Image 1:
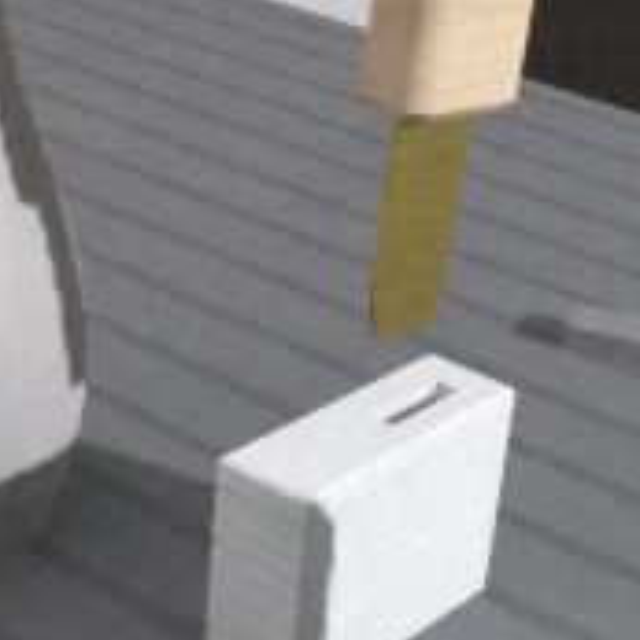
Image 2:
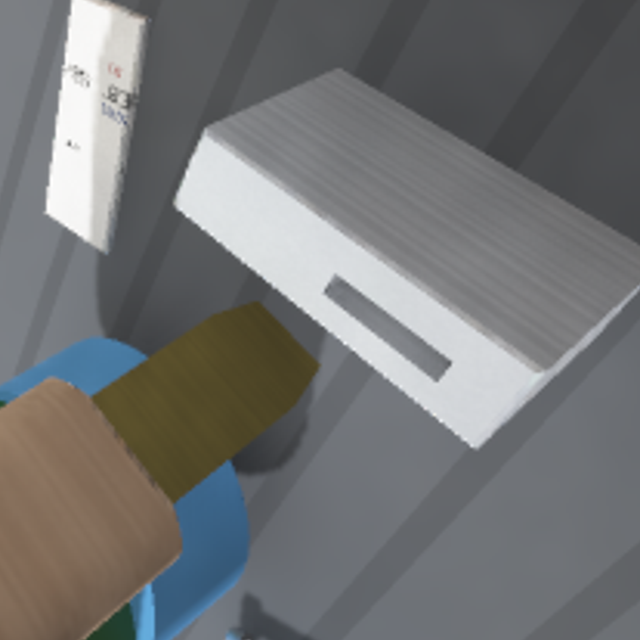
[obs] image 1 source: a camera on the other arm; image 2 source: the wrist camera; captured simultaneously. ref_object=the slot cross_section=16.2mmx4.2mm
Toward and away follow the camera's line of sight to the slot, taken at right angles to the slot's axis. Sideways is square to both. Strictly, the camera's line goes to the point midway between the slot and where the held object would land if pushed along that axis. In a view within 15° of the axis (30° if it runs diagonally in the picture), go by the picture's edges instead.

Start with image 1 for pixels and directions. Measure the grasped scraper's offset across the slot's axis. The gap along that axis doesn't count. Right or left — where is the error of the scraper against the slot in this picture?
Left
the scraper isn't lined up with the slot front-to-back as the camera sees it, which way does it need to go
back, away from the camera
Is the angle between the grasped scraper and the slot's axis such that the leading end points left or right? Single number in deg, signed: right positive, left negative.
-2
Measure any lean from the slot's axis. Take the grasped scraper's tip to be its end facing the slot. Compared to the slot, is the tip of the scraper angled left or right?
Left.
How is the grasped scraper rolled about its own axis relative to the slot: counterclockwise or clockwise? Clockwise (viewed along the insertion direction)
Clockwise
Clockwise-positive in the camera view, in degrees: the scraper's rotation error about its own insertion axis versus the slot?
11°
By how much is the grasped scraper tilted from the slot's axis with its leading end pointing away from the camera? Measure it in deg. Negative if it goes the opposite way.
0
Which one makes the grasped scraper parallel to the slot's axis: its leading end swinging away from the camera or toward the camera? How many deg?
0°
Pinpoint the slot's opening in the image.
(415, 402)
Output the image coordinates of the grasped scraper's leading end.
(400, 332)
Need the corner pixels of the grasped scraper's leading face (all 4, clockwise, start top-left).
(371, 338), (425, 324), (427, 326), (374, 339)
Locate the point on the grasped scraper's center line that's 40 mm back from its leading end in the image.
(443, 57)
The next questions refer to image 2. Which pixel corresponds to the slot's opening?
(384, 325)
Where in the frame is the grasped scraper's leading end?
(287, 333)
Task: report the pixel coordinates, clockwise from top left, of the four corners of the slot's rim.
(334, 272), (453, 362), (437, 383), (322, 293)
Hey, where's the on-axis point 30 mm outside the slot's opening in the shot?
(244, 428)
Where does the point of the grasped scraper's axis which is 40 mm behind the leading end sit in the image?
(68, 494)
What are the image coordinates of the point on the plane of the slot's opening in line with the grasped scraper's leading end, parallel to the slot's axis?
(345, 294)
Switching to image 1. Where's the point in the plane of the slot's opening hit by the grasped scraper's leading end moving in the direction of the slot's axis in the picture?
(390, 414)
